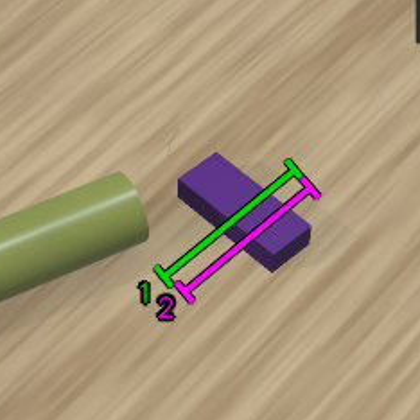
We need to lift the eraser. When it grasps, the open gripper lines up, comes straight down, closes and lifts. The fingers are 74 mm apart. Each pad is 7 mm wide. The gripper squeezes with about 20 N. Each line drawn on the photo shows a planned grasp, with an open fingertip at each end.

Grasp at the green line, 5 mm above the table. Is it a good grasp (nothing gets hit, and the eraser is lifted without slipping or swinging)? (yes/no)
yes
